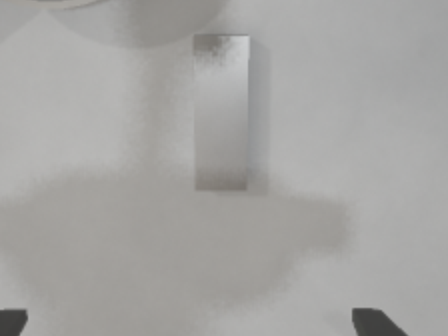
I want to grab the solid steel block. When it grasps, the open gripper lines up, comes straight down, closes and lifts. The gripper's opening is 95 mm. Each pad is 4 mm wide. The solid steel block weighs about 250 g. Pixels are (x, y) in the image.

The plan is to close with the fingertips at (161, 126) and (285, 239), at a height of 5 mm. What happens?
It slips out as the fingers close.
